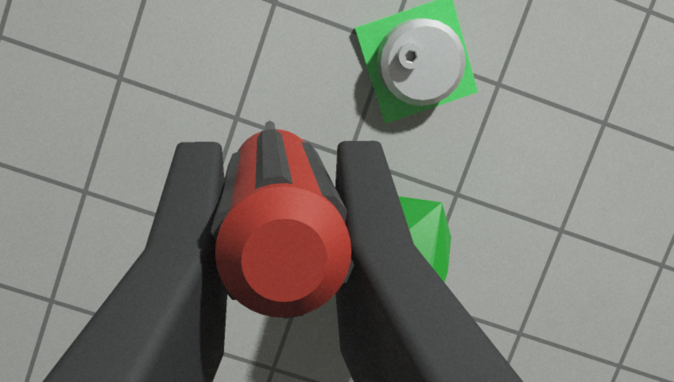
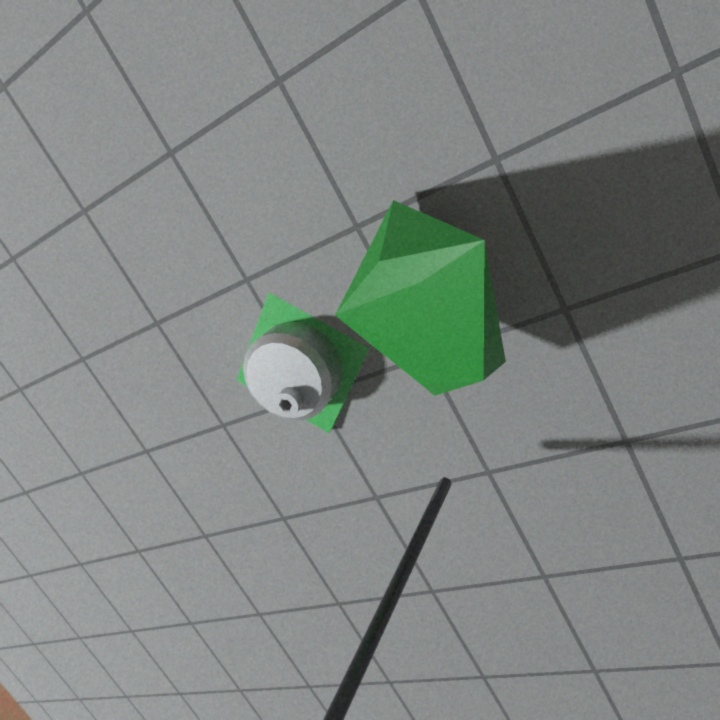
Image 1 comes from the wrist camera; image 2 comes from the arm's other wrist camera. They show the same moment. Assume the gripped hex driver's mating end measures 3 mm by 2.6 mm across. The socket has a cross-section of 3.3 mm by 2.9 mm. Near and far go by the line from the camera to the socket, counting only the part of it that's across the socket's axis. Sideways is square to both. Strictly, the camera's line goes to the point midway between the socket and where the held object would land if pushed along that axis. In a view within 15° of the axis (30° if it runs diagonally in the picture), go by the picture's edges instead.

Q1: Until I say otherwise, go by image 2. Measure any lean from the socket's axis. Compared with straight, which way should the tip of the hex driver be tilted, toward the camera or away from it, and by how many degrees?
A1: Away from the camera, 2°
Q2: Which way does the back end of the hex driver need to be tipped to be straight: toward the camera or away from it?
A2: The back end needs to be tipped toward the camera.
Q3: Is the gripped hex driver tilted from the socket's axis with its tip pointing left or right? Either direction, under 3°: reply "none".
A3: none
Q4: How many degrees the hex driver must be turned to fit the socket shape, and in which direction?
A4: 19° counterclockwise
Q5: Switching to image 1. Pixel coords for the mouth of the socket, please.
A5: [410, 56]
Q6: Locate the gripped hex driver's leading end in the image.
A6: [269, 125]
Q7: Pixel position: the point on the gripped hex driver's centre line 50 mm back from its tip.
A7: [272, 150]
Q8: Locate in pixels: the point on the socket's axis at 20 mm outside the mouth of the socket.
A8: [425, 61]
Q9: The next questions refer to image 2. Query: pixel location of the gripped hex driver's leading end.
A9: [446, 481]
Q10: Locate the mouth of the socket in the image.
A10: [285, 405]
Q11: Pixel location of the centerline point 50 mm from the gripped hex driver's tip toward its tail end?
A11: [373, 635]
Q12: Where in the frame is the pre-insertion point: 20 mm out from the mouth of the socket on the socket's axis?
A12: [248, 444]
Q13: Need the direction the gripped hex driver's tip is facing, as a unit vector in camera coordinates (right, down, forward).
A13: [0.37, -0.43, 0.83]
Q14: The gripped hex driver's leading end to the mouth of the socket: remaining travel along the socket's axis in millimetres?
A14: 2 mm
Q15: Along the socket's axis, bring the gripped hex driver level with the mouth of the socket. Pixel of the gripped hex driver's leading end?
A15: [447, 478]
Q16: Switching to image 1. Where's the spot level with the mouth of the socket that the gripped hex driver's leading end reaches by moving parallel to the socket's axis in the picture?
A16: [269, 124]
